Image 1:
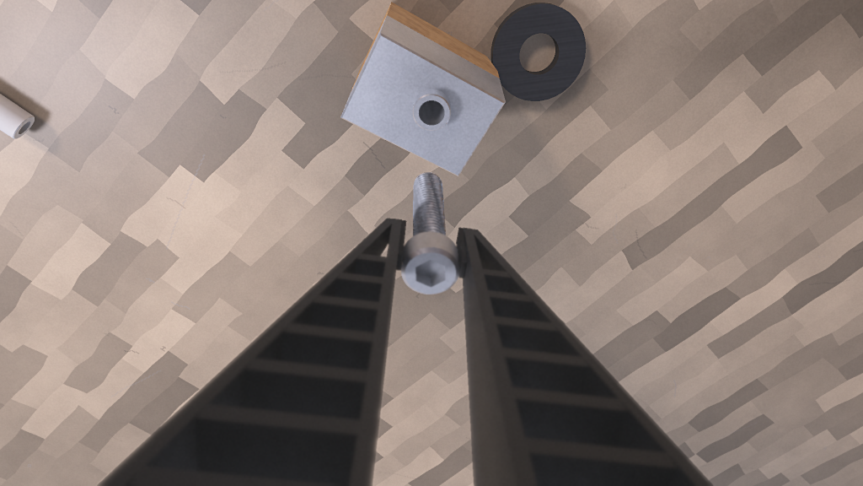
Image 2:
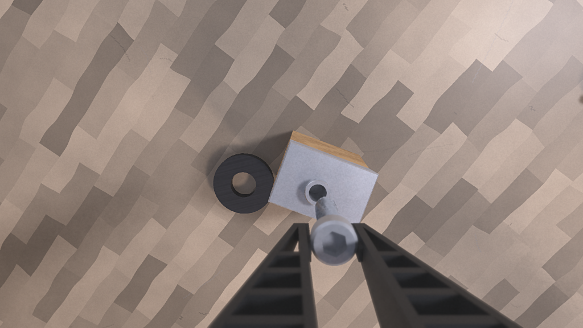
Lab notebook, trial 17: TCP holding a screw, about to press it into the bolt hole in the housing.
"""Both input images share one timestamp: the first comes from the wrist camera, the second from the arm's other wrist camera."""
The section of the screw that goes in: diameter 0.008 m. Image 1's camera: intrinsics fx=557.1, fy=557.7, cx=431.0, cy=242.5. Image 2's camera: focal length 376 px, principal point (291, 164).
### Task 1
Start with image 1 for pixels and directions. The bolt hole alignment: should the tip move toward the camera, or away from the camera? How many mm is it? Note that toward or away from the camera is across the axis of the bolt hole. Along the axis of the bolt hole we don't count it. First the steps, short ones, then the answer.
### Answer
Tip at (427, 184), bolt hole at (431, 113)
Gap along the axis ≈ 45.0 mm
Pushed straight in, it lands at (431, 122)
Its miss has a component of 9.1 px away from the camera
Scale that way ≈ 2.83 px/mm
Offset = 9.1 / 2.83 = 3.2 mm
=> Toward, 3.2 mm

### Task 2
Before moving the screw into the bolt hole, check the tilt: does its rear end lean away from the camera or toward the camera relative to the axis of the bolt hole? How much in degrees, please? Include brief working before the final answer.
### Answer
If it were straight, the screw would be seen about 28° from end-on
It's seen about 27° from end-on
Its rear end leans 28 - 27 = 1° toward the camera, so its tip points away from the camera
=> Toward, 1°

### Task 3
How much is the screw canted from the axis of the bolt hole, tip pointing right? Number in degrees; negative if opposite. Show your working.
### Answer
Tip at (427, 184)
30 mm back along its center line: (429, 245)
If it were straight, that would be at (424, 246)
The difference has a component of 4.8 px right
At about 4.39 px/mm, that's 4.8 / 4.39 = 1.1 mm
Its rear end leans asin(1.1 / 30) = 2° that way, so its tip points left
=> -2
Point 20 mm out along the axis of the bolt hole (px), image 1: (430, 136)
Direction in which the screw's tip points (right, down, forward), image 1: [-0.02, -0.55, 0.84]
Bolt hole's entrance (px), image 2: (317, 193)
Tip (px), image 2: (325, 206)
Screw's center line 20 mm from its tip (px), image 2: (329, 222)
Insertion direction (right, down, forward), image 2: [0.00, -0.11, 0.99]
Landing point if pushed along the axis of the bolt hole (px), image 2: (317, 186)
